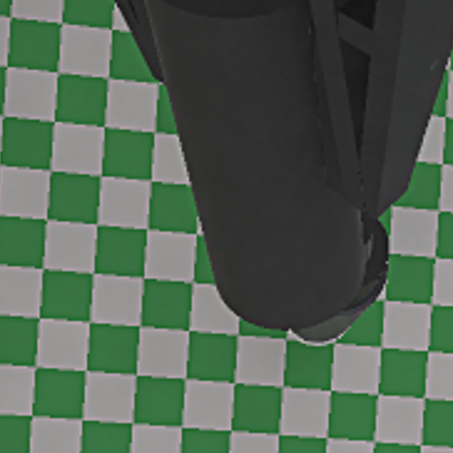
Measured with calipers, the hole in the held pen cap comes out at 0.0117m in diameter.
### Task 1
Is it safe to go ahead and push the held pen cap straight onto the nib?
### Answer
Not yet. Tilt the held pen cap's top 7° right and 30° down in the image, pivoting on its lower end. Move the held pen cap 7.0 mm right and 4.6 mm up in the image. Then push it straight on.
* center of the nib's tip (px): (356, 232)
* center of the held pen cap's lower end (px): (289, 270)
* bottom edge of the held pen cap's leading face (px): (285, 332)
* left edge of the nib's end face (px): (341, 231)
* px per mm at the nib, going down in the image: 9.6

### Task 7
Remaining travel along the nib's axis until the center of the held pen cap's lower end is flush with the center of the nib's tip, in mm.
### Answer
Hard to tell from nearly end-on: about 0 to 8 mm. A look from the side would settle it.
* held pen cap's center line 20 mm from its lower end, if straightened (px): (296, 240)
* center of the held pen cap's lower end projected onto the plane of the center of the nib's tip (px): (288, 275)
